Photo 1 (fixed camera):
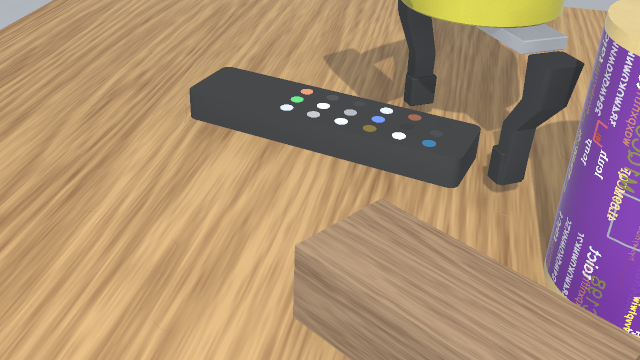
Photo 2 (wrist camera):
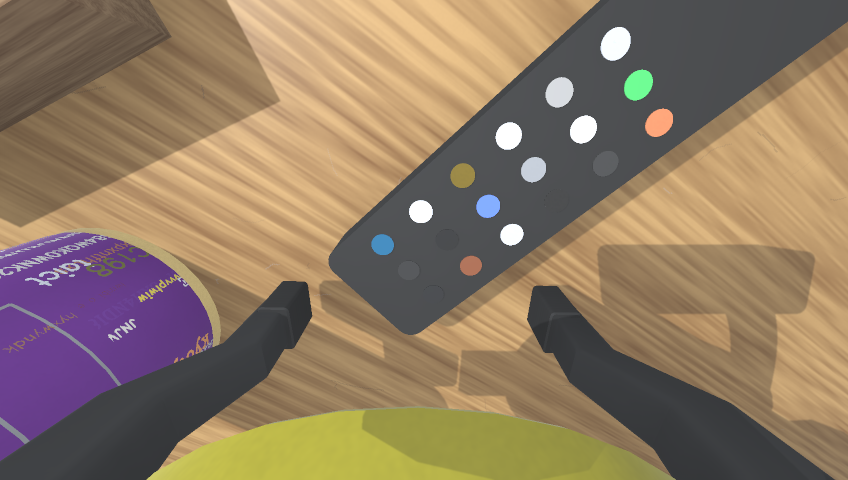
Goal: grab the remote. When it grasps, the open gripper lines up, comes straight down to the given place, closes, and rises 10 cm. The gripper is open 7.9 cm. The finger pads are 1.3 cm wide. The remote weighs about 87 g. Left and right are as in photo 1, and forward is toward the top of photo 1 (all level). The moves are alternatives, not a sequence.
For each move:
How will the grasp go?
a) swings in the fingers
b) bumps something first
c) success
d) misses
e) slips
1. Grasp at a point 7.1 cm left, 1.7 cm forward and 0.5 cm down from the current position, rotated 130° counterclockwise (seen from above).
c
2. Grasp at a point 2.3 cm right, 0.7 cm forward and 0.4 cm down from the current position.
d
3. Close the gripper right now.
e
